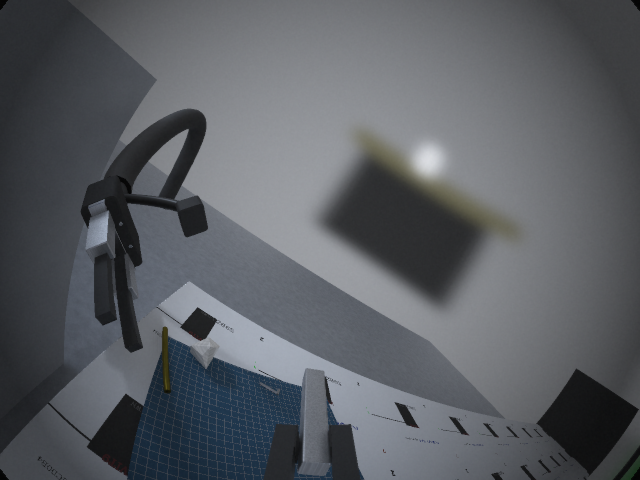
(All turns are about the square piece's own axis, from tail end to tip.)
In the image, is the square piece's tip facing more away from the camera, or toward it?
Away
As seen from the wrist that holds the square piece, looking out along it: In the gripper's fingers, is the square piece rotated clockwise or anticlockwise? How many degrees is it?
Clockwise, 13°
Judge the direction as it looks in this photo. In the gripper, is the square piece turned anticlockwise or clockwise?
Clockwise
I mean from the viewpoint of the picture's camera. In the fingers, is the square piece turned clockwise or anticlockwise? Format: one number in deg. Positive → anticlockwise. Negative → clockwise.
-13
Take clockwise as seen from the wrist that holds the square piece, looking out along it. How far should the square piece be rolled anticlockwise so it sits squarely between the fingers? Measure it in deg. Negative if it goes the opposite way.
13
